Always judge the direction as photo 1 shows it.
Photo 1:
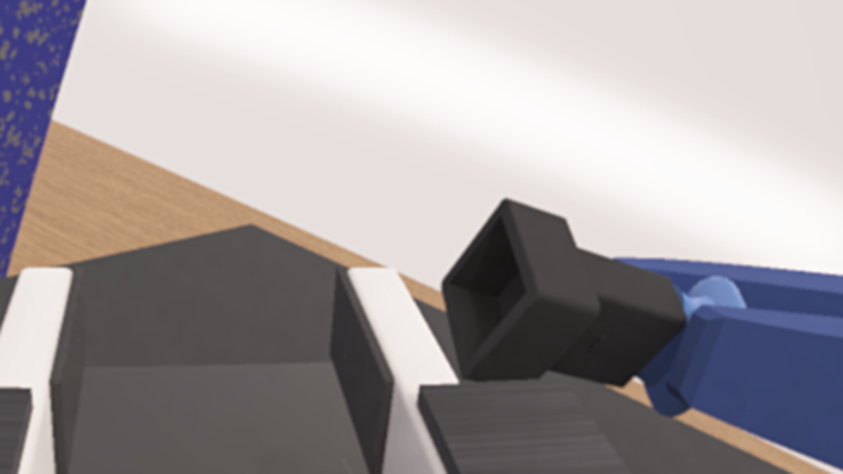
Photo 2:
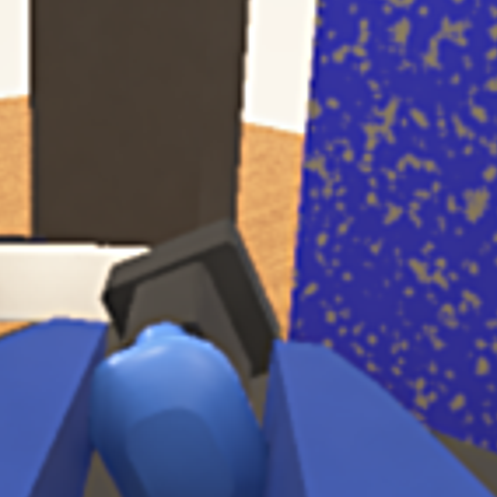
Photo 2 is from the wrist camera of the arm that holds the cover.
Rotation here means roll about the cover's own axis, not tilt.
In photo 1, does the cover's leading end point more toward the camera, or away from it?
Toward
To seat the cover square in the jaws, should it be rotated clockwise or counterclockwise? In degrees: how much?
29 degrees counterclockwise
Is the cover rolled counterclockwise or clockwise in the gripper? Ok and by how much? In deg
29 degrees clockwise
